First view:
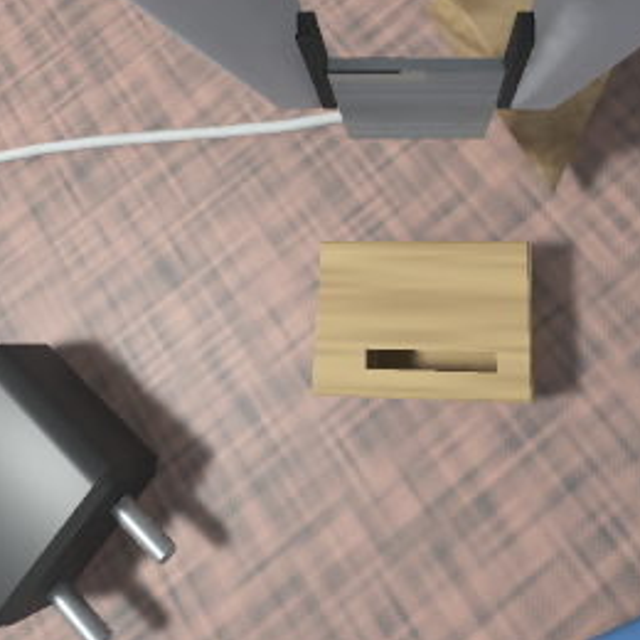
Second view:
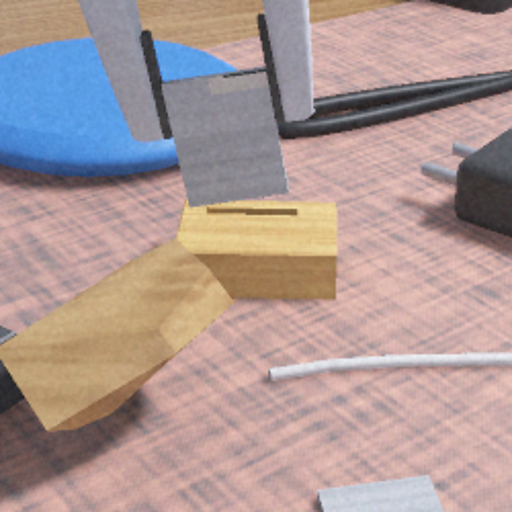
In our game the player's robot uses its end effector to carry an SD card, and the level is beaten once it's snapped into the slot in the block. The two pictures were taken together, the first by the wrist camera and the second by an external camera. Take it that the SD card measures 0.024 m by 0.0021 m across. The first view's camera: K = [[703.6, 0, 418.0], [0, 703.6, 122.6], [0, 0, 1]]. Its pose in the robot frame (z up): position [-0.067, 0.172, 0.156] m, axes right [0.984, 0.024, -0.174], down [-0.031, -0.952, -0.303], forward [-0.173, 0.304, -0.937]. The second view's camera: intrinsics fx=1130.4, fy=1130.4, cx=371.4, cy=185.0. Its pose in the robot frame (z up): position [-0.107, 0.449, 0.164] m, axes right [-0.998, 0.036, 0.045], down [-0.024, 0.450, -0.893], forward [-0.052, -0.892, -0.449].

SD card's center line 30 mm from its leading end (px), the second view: (215, 83)
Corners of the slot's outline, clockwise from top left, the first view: (366, 348), (496, 352), (496, 372), (365, 368)
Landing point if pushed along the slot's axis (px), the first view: (436, 166)
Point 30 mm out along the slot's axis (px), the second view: (252, 112)
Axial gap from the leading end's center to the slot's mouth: 23.9 mm
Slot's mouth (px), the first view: (430, 360)
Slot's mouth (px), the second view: (252, 211)
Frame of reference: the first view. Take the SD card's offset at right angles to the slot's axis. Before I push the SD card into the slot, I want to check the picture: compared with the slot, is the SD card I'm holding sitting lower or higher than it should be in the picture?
higher
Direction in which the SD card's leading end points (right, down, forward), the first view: [0.00, 0.31, 0.95]
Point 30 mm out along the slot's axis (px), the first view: (398, 363)
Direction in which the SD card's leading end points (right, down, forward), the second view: [0.13, 0.88, 0.45]
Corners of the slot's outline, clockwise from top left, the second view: (206, 207), (298, 209), (298, 215), (205, 213)
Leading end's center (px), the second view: (239, 199)
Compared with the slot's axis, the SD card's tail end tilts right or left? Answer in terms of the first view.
Right
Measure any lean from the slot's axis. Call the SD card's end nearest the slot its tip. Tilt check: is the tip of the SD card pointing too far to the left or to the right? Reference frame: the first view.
left
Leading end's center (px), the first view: (416, 133)
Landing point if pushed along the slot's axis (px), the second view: (240, 284)
